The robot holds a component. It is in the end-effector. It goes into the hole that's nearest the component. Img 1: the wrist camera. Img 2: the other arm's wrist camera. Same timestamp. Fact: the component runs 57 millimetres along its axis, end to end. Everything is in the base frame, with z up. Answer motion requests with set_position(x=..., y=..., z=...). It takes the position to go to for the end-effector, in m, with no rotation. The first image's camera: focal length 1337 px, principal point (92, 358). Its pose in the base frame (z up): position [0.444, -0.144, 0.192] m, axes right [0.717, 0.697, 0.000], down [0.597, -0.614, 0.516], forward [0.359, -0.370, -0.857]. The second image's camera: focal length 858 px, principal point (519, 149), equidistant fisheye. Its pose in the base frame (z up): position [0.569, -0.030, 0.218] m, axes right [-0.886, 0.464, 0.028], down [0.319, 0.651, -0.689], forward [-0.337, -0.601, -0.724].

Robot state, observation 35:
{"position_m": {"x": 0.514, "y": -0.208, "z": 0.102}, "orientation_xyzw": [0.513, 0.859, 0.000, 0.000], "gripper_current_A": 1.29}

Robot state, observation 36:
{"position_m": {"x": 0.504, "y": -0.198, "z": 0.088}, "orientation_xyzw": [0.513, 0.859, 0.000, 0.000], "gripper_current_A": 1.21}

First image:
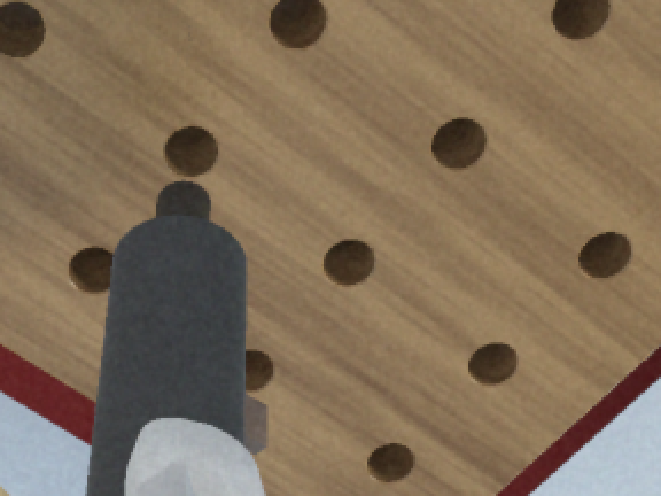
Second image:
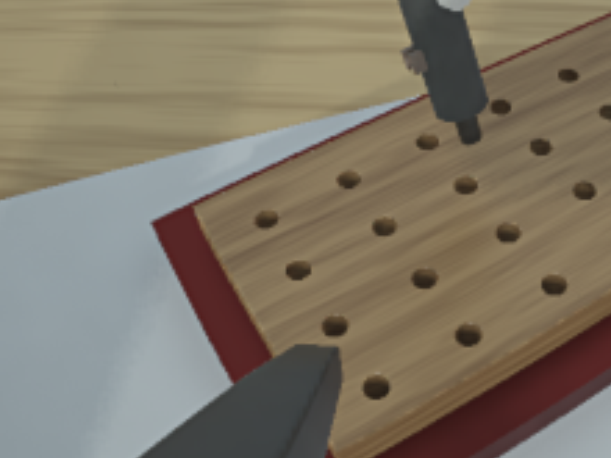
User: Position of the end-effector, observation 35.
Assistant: {"x": 0.514, "y": -0.208, "z": 0.102}

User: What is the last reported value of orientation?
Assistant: [0.513, 0.859, 0.000, 0.000]

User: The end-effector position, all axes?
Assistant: {"x": 0.504, "y": -0.198, "z": 0.088}
